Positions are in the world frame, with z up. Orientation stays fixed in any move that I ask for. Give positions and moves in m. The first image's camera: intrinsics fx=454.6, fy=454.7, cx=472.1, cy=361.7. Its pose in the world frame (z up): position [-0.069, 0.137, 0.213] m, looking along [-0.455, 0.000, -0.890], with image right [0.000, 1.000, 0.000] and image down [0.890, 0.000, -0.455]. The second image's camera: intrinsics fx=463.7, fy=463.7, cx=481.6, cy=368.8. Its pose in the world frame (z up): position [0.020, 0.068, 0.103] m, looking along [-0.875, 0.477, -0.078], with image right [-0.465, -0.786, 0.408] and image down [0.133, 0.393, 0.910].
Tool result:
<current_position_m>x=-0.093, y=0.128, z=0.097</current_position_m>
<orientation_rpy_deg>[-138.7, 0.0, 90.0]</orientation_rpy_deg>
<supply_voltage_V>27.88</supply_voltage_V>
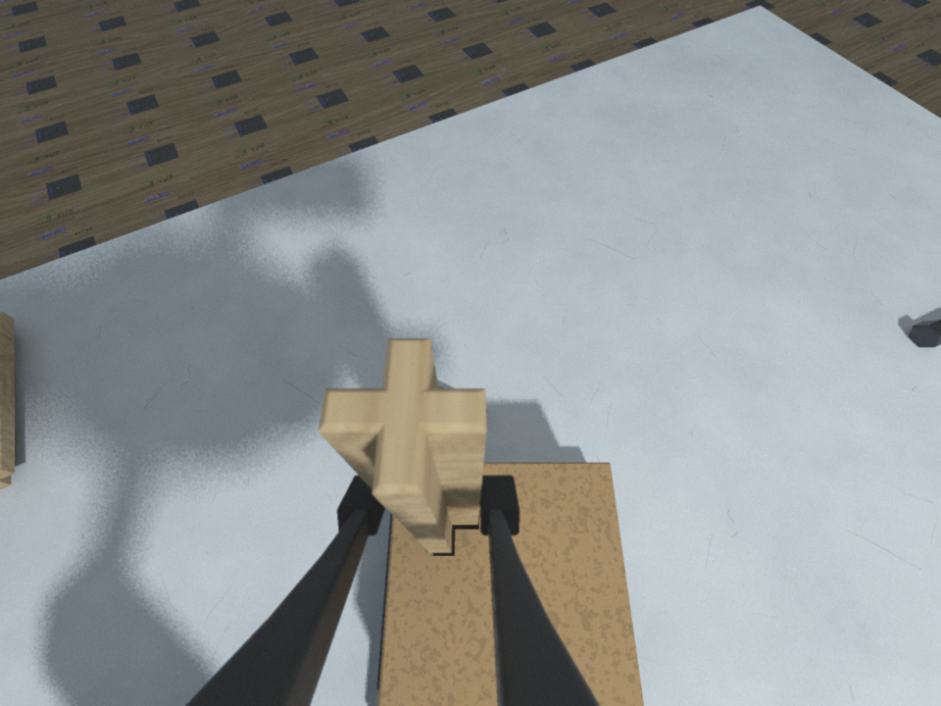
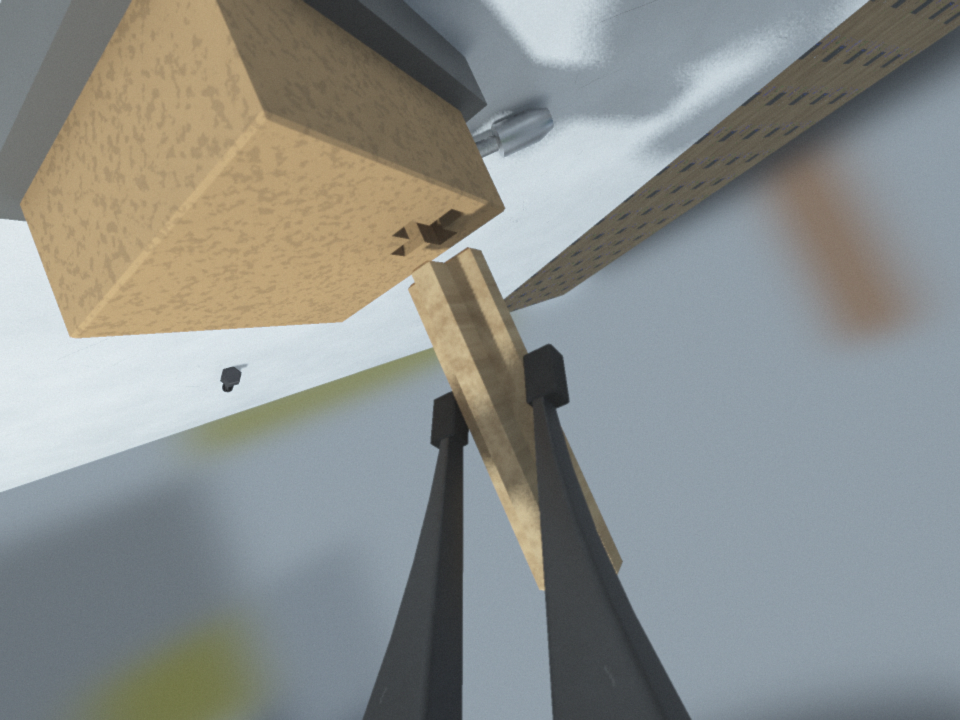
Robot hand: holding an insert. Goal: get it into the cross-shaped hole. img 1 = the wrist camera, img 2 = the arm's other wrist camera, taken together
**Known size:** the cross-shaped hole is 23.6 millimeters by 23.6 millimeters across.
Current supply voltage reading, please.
27.88 V
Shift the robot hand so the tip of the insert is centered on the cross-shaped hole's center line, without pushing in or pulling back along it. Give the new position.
x=-0.093, y=0.128, z=0.097
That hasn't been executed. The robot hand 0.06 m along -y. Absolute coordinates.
x=-0.093, y=0.068, z=0.097
